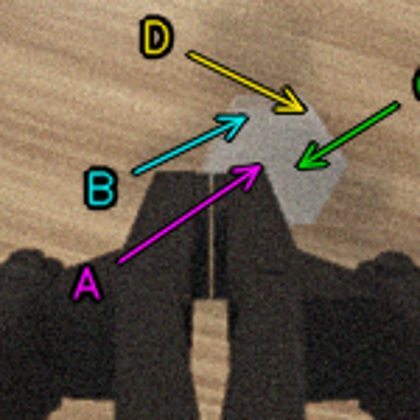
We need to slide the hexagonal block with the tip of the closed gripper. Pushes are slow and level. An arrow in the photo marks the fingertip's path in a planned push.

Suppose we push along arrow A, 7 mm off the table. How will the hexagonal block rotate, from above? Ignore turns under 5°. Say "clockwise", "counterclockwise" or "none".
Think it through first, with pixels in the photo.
The push goes from (119, 262) to (258, 167).
In the photo, it goes mostly right.
The center of mass is at (273, 159).
The push's line passes through the center of mass.
Pushing right, through the center of mass, slides it with almost no turn.
Answer: none
